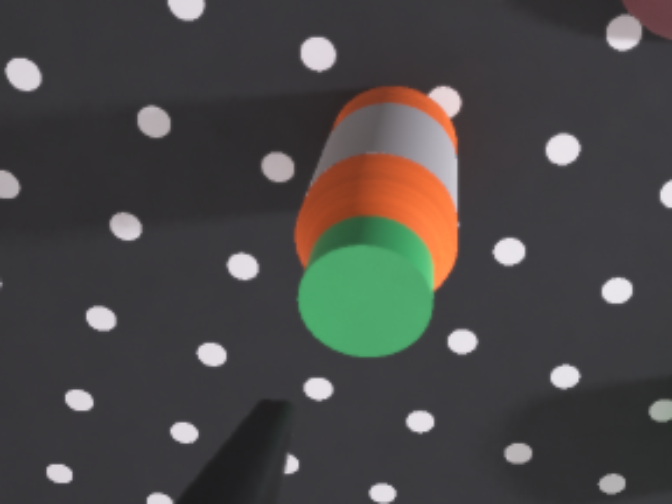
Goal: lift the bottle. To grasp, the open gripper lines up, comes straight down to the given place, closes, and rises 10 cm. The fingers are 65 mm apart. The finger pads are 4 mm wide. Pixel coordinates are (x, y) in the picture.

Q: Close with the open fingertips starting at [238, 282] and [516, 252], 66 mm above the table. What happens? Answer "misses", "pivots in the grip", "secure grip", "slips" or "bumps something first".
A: secure grip
